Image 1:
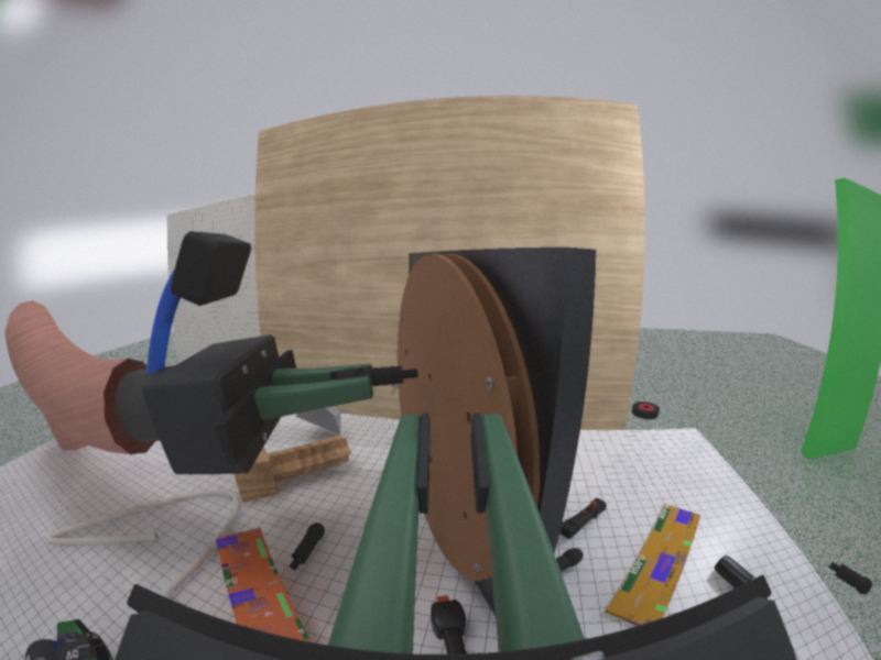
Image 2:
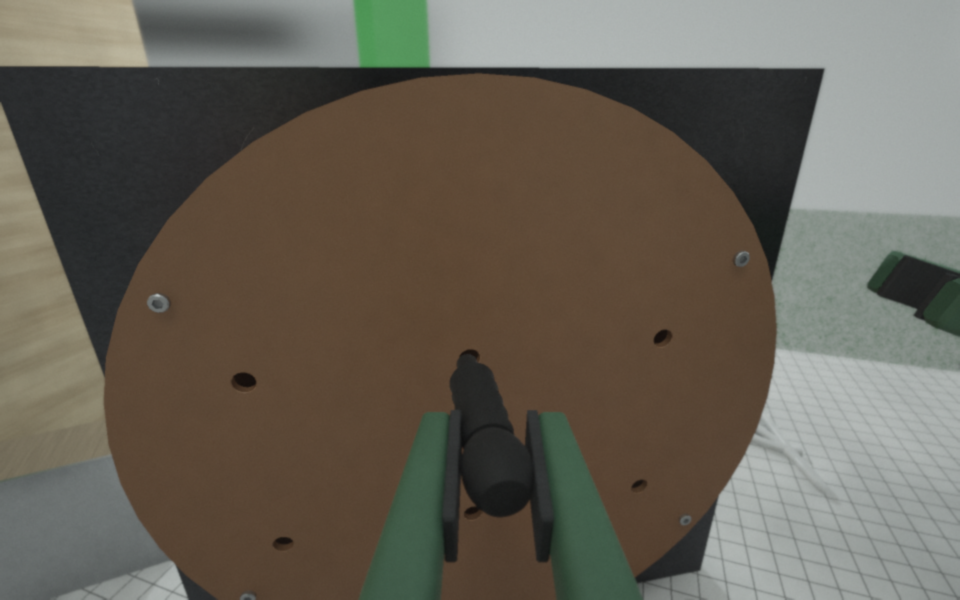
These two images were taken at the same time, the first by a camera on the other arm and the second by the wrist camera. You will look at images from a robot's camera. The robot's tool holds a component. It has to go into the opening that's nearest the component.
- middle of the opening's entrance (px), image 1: (429, 377)
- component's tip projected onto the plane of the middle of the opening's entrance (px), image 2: (462, 350)
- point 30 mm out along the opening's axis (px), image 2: (490, 421)
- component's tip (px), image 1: (417, 373)
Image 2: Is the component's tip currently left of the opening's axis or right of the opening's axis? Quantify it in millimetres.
left, 1.2 mm
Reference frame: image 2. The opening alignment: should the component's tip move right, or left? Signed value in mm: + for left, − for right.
-1.2
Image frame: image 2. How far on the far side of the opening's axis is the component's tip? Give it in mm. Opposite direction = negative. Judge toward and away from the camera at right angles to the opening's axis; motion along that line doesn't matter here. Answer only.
-3.7
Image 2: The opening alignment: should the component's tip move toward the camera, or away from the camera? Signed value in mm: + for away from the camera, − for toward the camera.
3.7
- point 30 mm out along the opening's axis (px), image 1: (382, 382)
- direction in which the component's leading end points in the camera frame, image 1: [0.95, -0.06, 0.30]
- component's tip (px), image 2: (466, 362)
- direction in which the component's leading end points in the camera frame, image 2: [-0.17, -0.38, 0.91]
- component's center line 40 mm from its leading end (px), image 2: (495, 463)
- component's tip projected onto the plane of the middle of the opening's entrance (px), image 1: (428, 371)
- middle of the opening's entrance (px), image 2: (469, 359)
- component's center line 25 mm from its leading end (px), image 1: (377, 376)
